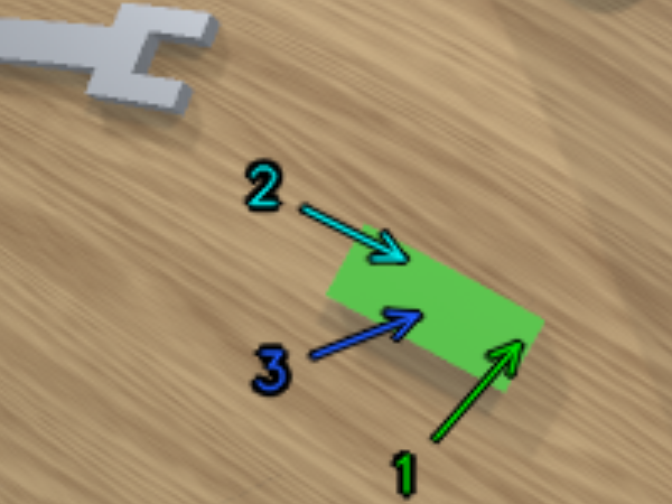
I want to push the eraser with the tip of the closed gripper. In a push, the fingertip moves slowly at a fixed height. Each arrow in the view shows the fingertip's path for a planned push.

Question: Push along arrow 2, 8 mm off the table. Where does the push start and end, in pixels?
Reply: From (304, 208) to (402, 258)

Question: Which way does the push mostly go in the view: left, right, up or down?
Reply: right

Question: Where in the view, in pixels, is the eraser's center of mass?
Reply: (436, 307)

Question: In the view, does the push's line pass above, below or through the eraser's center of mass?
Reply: Above it

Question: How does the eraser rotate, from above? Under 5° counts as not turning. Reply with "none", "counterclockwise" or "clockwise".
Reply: clockwise
